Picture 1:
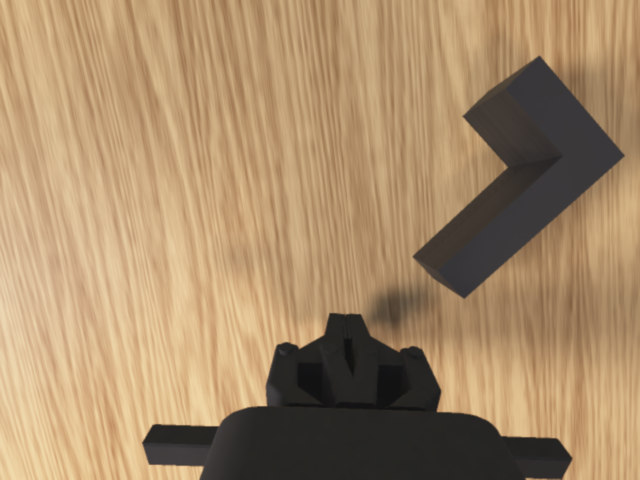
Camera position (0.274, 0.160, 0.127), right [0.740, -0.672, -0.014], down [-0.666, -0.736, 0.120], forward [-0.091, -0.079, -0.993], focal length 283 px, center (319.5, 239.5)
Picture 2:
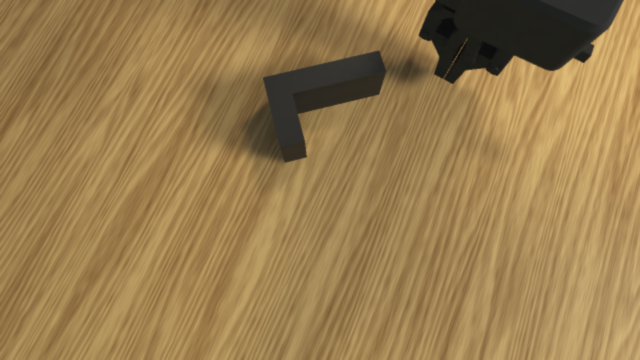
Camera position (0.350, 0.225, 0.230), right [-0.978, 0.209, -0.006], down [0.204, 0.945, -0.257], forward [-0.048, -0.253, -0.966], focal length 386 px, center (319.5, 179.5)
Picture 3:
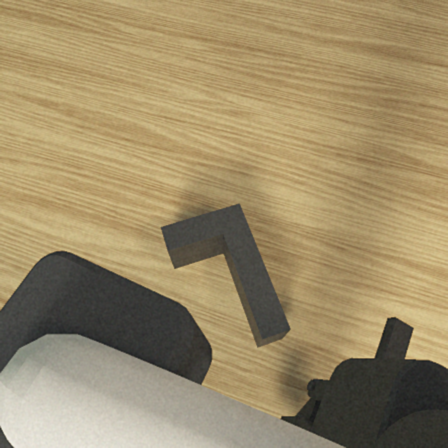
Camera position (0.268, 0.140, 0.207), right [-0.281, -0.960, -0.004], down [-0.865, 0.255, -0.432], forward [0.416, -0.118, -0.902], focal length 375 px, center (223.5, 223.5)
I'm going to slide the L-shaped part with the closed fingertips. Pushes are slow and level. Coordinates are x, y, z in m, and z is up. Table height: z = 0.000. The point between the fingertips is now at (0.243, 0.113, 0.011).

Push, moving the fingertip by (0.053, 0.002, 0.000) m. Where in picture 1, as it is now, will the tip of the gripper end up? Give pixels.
(436, 250)

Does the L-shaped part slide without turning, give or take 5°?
Yes

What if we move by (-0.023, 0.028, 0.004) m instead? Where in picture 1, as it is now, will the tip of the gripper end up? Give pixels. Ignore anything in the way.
(256, 329)

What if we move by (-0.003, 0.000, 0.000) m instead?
(337, 341)

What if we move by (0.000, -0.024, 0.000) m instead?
(380, 375)

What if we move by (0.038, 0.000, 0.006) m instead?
(417, 282)
